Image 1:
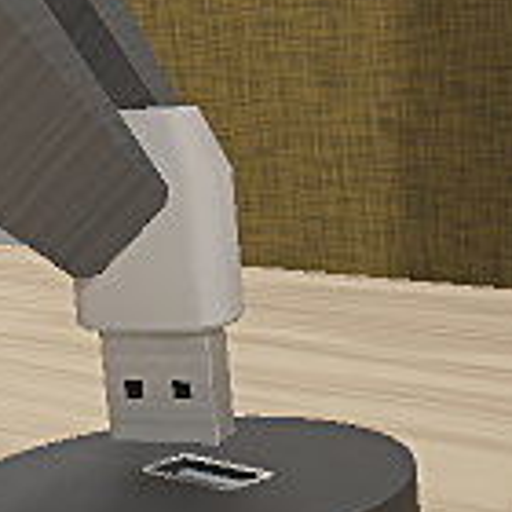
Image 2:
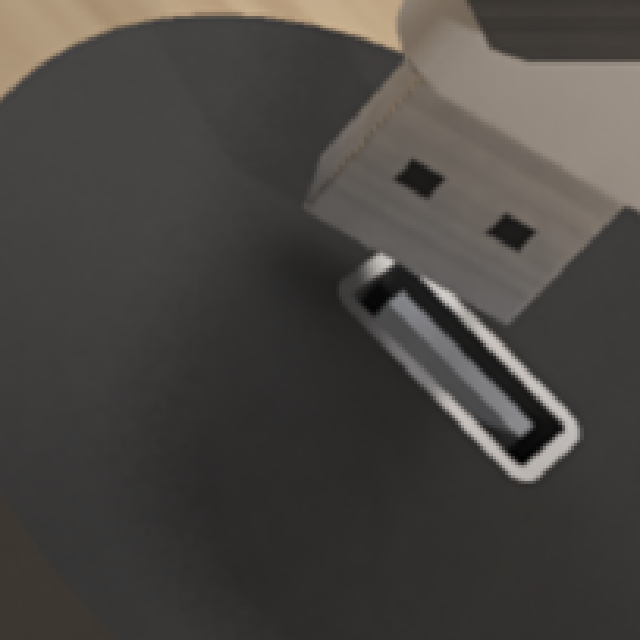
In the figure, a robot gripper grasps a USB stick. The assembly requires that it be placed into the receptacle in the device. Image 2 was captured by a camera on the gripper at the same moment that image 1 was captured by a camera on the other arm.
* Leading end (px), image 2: (413, 242)
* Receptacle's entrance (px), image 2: (460, 362)
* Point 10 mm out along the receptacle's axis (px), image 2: (567, 248)
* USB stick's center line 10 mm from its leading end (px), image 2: (522, 125)
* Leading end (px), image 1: (173, 438)
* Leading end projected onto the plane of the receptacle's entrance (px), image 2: (389, 269)

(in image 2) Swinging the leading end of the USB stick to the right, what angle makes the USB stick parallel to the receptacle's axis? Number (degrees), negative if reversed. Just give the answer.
+1
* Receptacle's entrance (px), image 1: (205, 472)
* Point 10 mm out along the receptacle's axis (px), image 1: (194, 374)

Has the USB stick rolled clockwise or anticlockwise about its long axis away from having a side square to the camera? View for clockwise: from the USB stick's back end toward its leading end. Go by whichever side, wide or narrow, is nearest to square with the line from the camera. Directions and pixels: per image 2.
Anticlockwise

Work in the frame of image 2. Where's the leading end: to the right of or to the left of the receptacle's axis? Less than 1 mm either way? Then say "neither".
Left

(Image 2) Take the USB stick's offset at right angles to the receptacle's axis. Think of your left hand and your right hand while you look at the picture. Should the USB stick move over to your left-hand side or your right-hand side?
It should move over to the right-hand side.
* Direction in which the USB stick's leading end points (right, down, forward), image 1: [0.12, 0.96, 0.26]
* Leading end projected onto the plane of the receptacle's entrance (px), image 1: (175, 460)
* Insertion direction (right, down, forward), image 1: [0.13, 0.96, 0.25]
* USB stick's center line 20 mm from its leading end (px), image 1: (152, 243)
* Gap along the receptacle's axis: 2 mm

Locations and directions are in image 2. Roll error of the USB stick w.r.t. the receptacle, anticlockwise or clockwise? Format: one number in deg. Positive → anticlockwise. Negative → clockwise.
+25

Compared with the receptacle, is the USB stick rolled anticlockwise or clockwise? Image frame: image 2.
Anticlockwise

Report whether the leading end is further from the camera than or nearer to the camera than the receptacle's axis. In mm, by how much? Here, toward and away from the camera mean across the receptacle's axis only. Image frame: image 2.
2 mm further

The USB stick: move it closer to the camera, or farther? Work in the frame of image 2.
Closer
